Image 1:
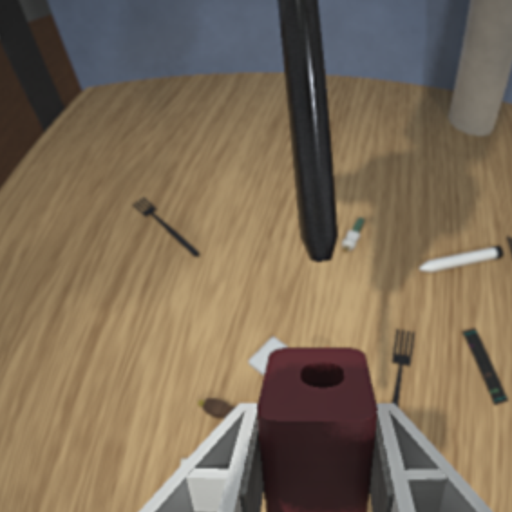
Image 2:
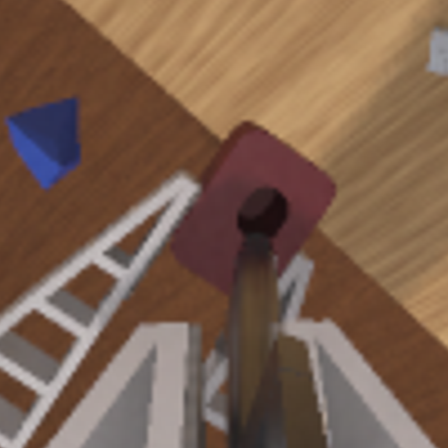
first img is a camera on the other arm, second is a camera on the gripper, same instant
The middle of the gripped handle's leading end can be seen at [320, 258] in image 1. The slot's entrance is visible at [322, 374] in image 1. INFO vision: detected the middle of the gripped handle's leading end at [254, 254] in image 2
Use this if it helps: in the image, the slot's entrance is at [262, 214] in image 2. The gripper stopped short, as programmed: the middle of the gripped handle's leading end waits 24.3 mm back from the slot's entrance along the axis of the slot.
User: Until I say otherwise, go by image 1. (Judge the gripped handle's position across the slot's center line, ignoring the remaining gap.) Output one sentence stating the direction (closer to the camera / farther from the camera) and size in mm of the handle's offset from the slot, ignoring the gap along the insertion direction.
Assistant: The handle is 5 mm closer to the camera.
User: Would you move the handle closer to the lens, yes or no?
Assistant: No
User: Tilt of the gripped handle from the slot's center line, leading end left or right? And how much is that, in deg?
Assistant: Right, 4°
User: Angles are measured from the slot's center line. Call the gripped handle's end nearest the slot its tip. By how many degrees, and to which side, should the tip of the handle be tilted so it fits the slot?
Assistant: 4° to the left
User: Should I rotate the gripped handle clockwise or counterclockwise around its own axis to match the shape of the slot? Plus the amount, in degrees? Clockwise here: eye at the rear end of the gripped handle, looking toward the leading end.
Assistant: Clockwise, 17°
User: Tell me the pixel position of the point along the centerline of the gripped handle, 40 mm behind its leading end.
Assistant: [299, 24]
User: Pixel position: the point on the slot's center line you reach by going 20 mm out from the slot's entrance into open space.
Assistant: [322, 276]
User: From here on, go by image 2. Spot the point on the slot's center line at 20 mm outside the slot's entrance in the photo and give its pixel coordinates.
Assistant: [270, 230]
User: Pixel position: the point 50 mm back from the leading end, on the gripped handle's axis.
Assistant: [253, 306]
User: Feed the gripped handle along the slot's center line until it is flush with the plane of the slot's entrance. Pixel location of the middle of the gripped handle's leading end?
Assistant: [247, 232]
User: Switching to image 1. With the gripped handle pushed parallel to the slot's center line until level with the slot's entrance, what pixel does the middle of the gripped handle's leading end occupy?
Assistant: [320, 385]
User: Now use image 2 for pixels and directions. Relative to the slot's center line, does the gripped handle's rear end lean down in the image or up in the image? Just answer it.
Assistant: Up
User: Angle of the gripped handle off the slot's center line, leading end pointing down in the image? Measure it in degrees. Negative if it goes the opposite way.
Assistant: 2
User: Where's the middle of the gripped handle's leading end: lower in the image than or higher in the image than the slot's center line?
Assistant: Lower
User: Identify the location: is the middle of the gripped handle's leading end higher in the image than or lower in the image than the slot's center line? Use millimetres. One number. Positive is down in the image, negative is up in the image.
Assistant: 3
